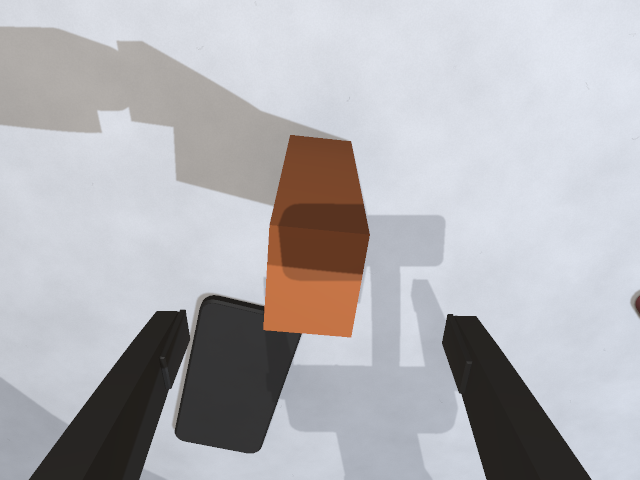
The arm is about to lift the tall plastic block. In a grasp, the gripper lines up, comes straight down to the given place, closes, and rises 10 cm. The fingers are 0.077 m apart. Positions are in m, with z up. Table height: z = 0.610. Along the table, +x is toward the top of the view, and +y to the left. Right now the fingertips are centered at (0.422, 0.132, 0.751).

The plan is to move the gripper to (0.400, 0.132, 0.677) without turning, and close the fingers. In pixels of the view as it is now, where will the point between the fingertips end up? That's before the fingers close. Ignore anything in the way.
(317, 260)

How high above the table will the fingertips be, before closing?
0.067 m

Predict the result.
It's held firmly, and lifts cleanly.

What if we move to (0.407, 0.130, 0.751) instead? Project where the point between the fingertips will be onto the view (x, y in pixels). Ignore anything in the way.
(323, 363)

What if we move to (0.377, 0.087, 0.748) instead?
(444, 419)
